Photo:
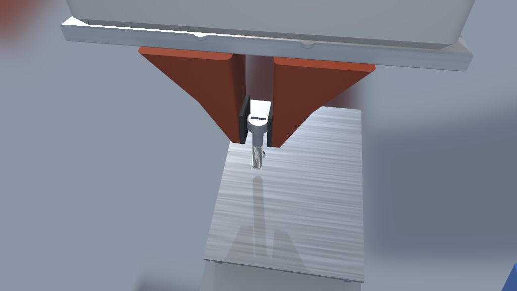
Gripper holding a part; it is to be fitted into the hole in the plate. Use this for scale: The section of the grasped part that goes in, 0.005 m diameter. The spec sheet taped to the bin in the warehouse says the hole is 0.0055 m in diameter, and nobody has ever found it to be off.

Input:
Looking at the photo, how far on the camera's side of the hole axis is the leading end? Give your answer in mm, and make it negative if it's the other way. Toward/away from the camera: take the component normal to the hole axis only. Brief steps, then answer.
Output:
Leading end at (257, 165), hole at (260, 154)
Gap along the axis ≈ 4.0 mm
Pushed straight in, it lands at (257, 169)
Its miss has a component of 14.6 px closer to the camera
Scale that way ≈ 1.7 px/mm
Offset = 14.6 / 1.7 = 8.6 mm
Answer: 8.6

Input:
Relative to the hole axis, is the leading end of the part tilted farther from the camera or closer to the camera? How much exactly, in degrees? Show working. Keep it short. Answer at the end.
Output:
If it were straight, the part would be seen about 30° from end-on
It's seen about 37° from end-on
Its tail end leans 37 - 30 = 7° farther from the camera, so its leading end points closer to the camera
Answer: 7 degrees closer

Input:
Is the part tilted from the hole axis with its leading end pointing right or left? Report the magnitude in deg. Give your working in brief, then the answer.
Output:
Leading end at (257, 165)
30 mm back along its center line: (258, 122)
If it were straight, that would be at (254, 129)
The difference has a component of 4.2 px right
At about 2.39 px/mm, that's 4.2 / 2.39 = 1.8 mm
Its tail end leans asin(1.8 / 30) = 3° that way, so its leading end points left
Answer: 3 degrees left
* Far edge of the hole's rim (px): (259, 150)
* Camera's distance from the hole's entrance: 17.6 cm
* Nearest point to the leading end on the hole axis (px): (259, 150)
